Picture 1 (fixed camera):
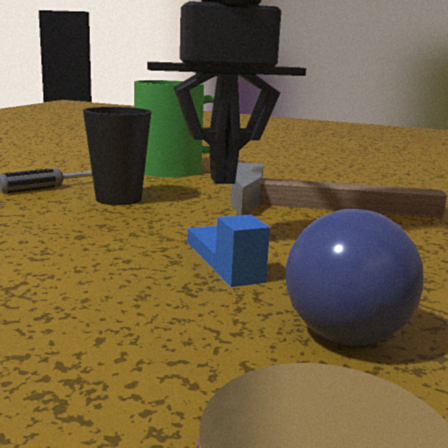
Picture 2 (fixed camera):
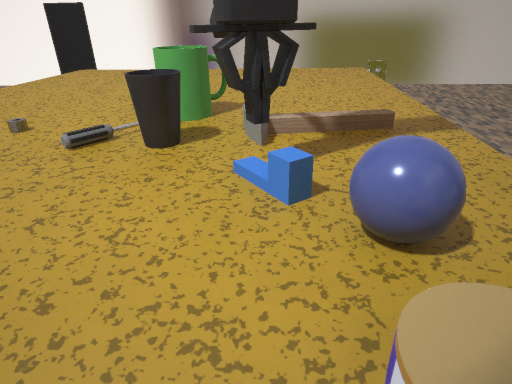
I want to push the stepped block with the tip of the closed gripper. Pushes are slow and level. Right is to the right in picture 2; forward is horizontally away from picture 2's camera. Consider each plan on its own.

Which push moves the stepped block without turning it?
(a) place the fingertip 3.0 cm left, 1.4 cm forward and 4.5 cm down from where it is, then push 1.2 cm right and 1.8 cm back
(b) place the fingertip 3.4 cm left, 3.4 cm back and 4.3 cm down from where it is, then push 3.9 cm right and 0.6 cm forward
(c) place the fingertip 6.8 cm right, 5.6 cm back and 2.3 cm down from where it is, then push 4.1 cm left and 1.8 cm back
(a)

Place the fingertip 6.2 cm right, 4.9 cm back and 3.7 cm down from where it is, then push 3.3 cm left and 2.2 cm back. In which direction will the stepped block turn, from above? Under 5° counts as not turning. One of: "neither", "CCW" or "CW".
CW

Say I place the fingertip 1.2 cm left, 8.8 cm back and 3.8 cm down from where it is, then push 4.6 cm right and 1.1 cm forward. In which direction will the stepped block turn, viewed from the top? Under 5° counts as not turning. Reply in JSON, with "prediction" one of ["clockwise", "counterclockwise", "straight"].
{"prediction": "counterclockwise"}

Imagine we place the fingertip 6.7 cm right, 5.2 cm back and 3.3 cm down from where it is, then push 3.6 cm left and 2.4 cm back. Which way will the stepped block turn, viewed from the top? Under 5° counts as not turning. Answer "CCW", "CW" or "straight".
CW

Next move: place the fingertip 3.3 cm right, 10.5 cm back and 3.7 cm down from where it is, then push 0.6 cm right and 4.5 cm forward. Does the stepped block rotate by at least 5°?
Yes

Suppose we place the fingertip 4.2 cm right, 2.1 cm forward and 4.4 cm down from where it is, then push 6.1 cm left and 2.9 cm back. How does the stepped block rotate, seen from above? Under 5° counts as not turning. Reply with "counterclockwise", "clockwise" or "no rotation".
counterclockwise

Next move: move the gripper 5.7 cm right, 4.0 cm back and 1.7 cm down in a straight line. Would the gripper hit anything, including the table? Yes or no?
No

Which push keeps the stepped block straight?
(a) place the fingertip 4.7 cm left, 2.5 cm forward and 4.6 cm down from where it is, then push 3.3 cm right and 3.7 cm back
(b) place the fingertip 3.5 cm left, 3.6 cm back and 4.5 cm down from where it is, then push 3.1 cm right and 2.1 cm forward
(a)

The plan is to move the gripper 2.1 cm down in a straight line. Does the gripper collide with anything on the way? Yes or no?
No

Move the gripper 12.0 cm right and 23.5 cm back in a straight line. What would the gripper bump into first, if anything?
The ball

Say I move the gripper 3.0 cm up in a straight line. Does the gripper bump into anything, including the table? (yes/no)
no
